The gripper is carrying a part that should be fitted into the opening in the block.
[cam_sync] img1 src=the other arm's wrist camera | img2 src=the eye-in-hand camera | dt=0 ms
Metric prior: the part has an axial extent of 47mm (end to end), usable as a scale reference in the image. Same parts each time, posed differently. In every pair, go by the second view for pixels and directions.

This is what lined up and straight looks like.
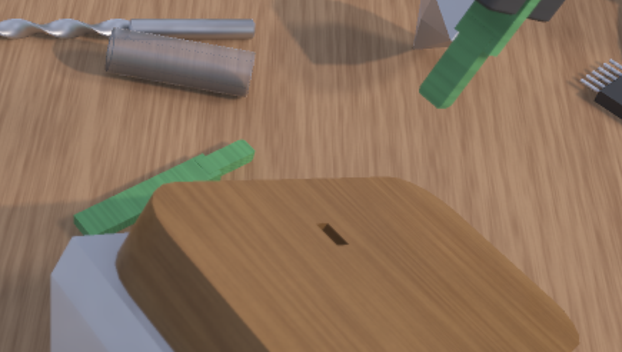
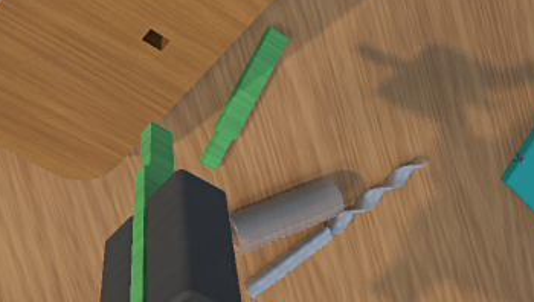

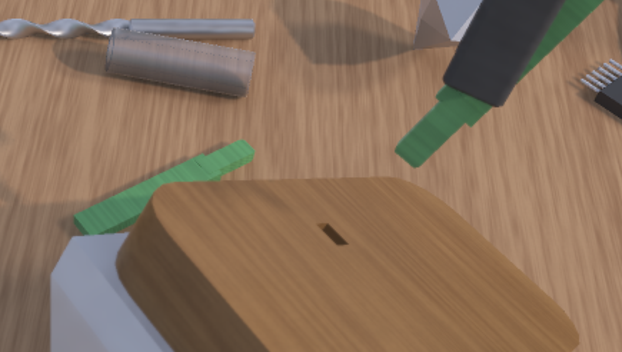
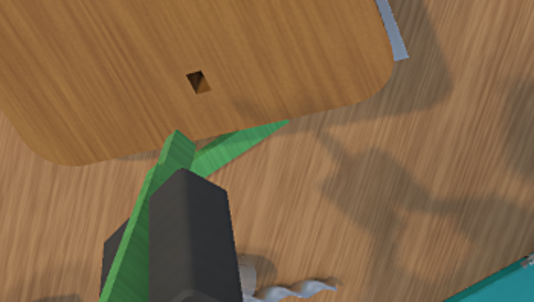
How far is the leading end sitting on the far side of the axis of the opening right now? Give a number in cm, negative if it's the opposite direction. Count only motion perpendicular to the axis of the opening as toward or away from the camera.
-0.18

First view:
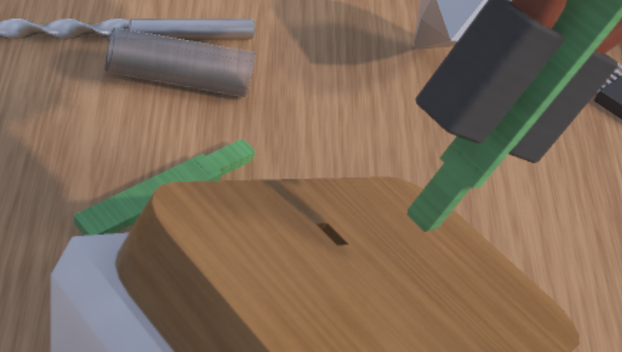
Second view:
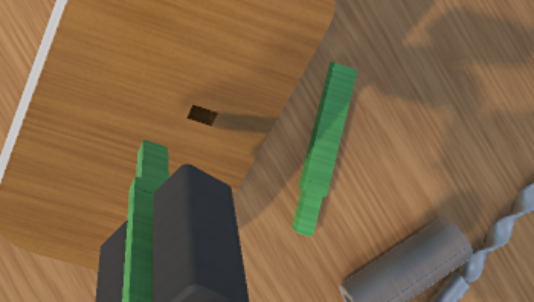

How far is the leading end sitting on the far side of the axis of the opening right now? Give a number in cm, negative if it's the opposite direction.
-0.24

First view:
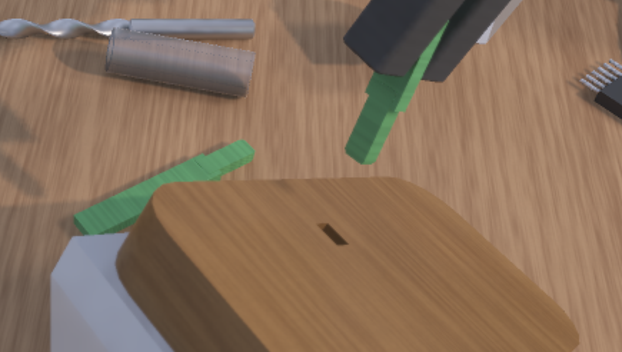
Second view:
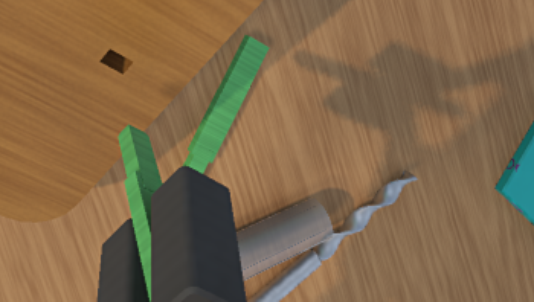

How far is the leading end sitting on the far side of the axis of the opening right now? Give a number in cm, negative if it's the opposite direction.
0.72

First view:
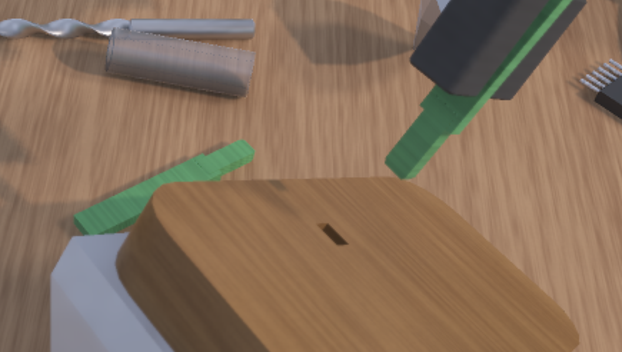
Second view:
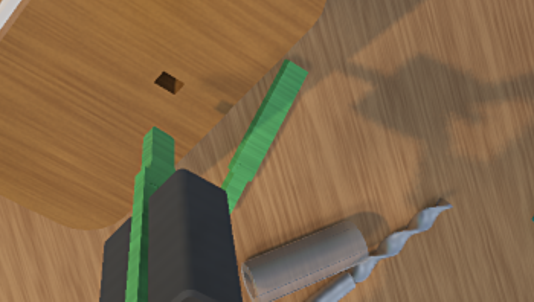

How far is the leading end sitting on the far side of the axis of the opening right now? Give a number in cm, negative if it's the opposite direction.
-0.07
